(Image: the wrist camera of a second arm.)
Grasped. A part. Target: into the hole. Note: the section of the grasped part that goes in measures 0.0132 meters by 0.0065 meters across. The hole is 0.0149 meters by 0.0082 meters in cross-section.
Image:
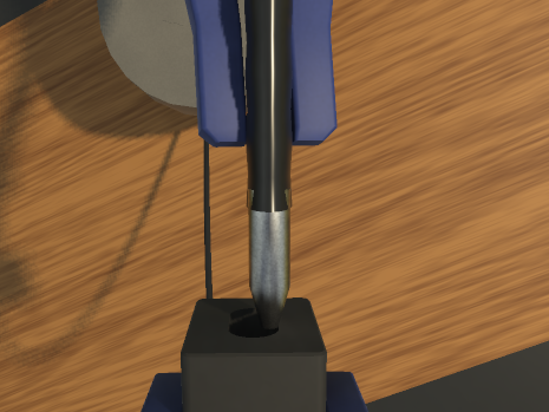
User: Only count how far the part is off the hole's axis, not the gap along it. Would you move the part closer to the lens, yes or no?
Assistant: No
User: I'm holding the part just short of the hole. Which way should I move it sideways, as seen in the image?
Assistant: Left.
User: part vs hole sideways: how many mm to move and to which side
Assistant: 2.7 mm, left
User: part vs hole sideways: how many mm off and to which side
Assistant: 2.7 mm, right
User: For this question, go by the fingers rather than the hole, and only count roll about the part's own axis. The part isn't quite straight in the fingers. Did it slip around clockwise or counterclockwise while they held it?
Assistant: It slipped around clockwise, 13 degrees.
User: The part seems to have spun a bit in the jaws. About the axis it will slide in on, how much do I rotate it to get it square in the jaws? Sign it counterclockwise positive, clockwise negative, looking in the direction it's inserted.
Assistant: 13°
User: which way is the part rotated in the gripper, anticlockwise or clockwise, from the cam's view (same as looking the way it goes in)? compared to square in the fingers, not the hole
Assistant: clockwise
